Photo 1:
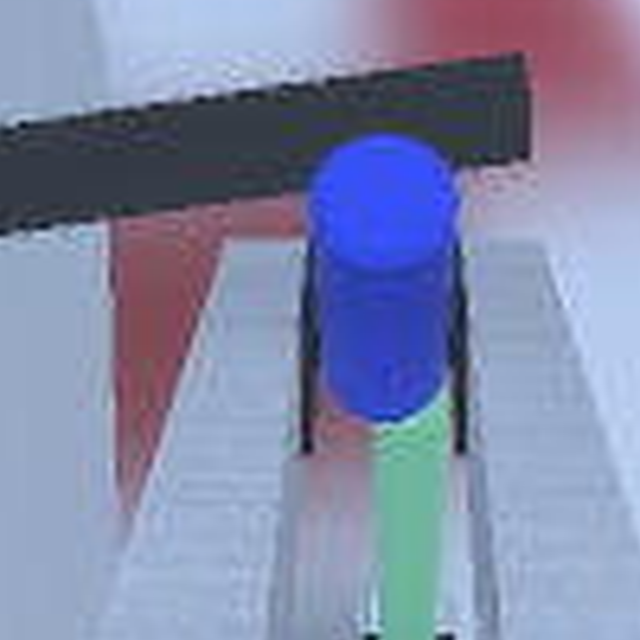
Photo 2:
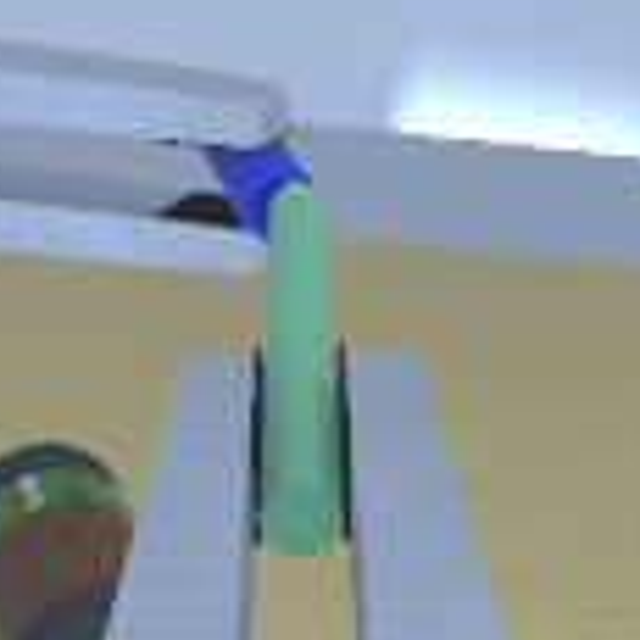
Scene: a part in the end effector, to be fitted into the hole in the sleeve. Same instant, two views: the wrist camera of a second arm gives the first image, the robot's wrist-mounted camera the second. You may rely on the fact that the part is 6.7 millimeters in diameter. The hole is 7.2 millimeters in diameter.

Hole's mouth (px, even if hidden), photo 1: (384, 366)
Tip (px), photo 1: (412, 398)
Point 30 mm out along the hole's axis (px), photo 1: (384, 484)
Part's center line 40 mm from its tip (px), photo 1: (407, 605)
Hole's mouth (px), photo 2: (279, 205)
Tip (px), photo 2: (297, 207)
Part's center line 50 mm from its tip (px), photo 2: (299, 380)
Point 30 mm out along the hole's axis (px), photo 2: (333, 289)
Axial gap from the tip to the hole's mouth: 8.6 mm
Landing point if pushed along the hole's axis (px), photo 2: (283, 186)
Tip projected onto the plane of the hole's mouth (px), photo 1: (414, 360)

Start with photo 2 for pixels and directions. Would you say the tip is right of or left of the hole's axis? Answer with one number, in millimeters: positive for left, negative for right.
-0.6

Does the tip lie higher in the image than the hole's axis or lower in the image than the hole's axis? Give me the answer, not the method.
Higher

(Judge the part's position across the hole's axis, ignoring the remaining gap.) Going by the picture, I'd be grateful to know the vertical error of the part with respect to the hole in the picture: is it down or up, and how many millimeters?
Up, 2.6 mm

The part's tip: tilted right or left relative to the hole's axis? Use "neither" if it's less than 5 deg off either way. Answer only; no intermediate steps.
Right

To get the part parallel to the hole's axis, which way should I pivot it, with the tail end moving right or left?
Right
